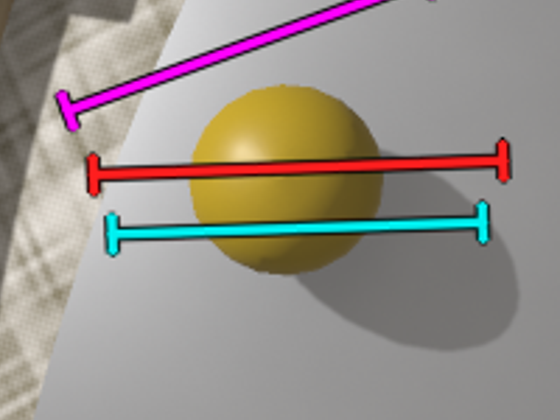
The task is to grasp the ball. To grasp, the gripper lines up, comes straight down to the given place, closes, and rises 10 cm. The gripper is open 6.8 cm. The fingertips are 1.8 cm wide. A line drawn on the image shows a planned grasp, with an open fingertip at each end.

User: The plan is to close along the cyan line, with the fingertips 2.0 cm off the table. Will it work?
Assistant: Yes
